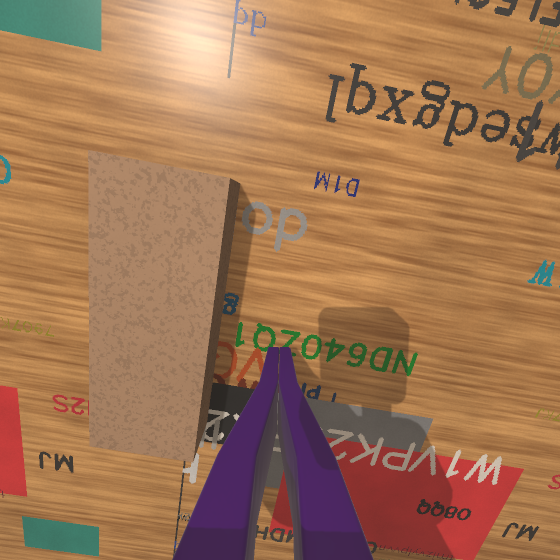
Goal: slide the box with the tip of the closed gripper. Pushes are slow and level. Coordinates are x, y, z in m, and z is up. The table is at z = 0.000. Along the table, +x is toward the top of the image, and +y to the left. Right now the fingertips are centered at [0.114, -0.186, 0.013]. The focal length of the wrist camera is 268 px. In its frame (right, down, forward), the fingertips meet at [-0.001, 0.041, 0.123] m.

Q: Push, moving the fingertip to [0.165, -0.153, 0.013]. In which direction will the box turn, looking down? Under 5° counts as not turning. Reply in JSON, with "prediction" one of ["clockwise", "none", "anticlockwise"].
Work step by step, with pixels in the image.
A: The push goes from [278, 369] to [197, 261].
In the image, it goes mostly up.
The center of mass is at [161, 319].
The push's line passes right of the center of mass.
Pushing up, right of the center of mass, turns it counterclockwise.
Answer: {"prediction": "anticlockwise"}

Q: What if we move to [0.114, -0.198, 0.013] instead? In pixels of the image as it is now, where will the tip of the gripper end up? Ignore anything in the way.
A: [305, 369]

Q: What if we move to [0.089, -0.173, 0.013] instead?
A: [253, 414]
